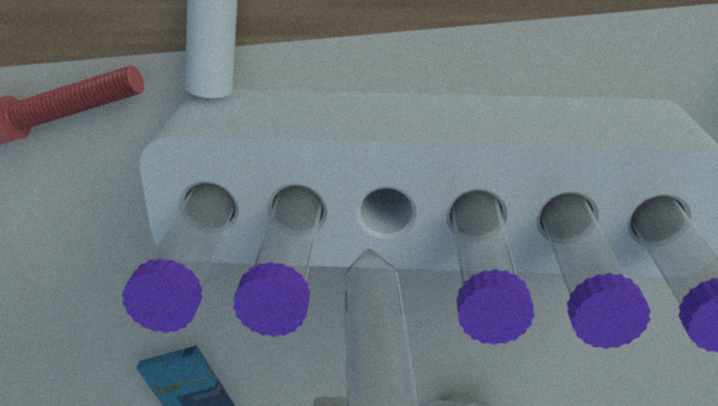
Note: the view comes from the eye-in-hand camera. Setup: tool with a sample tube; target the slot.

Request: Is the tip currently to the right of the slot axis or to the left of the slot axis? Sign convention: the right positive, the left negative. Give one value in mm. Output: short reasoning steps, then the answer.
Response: Tip at (368, 253), slot at (386, 213)
Gap along the axis ≈ 16.2 mm
Pushed straight in, it lands at (371, 216)
Its miss has a component of 14.6 px to the left
Scale that way ≈ 4.12 px/mm
Offset = 14.6 / 4.12 = 3.5 mm
Answer: -3.5
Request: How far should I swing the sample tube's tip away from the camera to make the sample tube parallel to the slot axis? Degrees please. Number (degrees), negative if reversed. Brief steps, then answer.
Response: Tip at (368, 253)
30 mm back along its center line: (376, 343)
If it were straight, that would be at (361, 344)
The difference has a component of 1.4 px nearer to the camera
At about 4.22 px/mm, that's 1.4 / 4.22 = 0.3 mm
Its back end leans asin(0.3 / 30) = 1° that way, so its tip points further from the camera
Answer: -1
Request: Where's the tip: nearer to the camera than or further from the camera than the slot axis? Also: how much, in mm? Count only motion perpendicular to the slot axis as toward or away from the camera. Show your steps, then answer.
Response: Tip at (368, 253), slot at (386, 213)
Gap along the axis ≈ 16.2 mm
Pushed straight in, it lands at (371, 216)
Its miss has a component of 4.6 px further from the camera
Scale that way ≈ 3.56 px/mm
Offset = 4.6 / 3.56 = 1.3 mm
Answer: Further, 1.3 mm
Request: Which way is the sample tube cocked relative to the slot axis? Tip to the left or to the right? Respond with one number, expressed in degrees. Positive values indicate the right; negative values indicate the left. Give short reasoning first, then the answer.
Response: Tip at (368, 253)
30 mm back along its center line: (376, 343)
If it were straight, that would be at (361, 344)
The difference has a component of 15.1 px to the right
At about 5.5 px/mm, that's 15.1 / 5.5 = 2.7 mm
Its back end leans asin(2.7 / 30) = 5° that way, so its tip points to the left
Answer: -5
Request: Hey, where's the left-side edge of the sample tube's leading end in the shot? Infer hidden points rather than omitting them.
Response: (362, 253)
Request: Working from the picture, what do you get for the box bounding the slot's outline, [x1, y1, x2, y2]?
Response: [360, 190, 412, 235]
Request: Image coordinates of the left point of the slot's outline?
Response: (360, 211)
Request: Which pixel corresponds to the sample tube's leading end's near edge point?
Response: (368, 248)
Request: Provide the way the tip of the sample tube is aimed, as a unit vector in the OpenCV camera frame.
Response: [-0.05, -0.48, 0.88]
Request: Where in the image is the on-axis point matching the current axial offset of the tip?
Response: (384, 249)
